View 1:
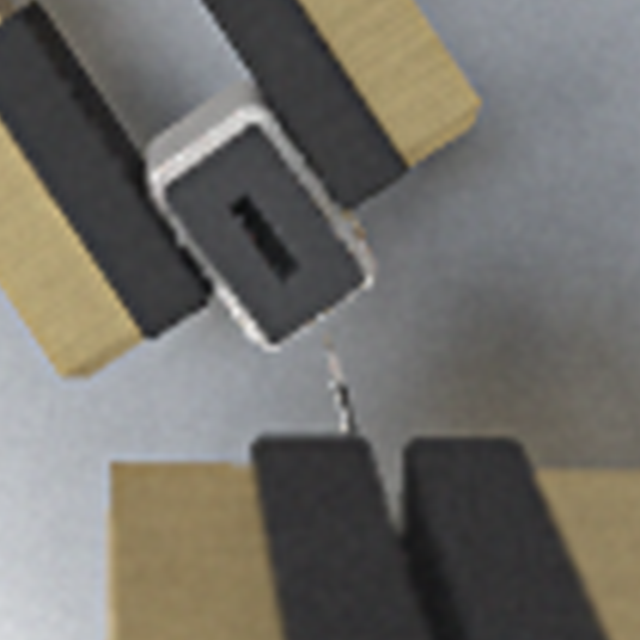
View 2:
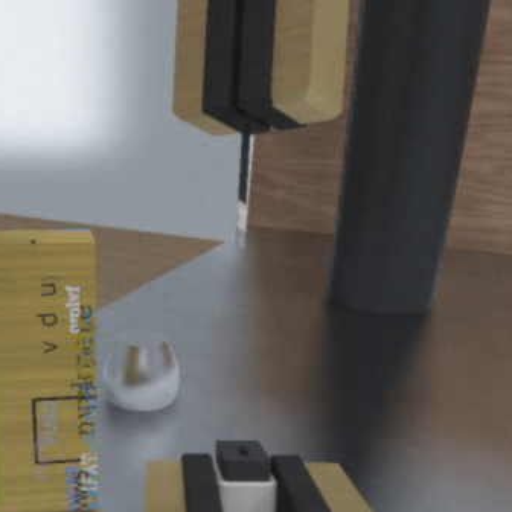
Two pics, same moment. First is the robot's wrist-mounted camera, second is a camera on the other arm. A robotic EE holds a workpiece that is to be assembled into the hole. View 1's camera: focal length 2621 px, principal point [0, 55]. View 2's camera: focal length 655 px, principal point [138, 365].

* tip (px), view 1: [337, 380]
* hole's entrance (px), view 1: [265, 239]
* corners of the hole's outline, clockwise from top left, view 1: [229, 207], [247, 195], [301, 270], [284, 282]
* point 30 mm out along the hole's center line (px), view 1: [286, 311]
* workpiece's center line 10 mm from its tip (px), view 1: [351, 429]
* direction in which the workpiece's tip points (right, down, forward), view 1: [0.03, -0.22, 0.98]
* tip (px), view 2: [239, 246]
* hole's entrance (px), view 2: [242, 450]
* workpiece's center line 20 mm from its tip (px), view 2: [244, 159]
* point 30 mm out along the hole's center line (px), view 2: [245, 327]
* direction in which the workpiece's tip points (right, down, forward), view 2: [-0.05, 1.00, 0.08]
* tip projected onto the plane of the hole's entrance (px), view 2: [234, 447]
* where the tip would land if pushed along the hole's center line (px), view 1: [293, 248]
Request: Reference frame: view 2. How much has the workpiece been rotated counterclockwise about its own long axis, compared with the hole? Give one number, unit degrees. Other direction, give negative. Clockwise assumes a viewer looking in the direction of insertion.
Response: -22.0
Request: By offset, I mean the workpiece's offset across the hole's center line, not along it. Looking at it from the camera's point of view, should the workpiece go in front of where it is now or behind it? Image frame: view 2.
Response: front
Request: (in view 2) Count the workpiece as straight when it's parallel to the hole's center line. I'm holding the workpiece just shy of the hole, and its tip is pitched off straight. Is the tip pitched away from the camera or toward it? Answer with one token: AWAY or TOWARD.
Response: TOWARD
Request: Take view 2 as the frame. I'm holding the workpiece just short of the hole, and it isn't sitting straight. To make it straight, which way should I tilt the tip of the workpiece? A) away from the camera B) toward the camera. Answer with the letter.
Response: A
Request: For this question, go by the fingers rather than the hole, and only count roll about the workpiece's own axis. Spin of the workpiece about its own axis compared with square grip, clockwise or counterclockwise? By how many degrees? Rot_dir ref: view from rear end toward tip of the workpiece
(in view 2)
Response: 15.2 degrees counterclockwise
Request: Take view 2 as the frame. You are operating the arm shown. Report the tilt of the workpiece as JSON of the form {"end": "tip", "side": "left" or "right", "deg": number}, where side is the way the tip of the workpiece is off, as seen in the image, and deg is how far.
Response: {"end": "tip", "side": "left", "deg": 1.7}
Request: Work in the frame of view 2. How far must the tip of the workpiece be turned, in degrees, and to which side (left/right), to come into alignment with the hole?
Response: 1.7 degrees, right
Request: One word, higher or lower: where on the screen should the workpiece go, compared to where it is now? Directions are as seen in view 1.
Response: higher
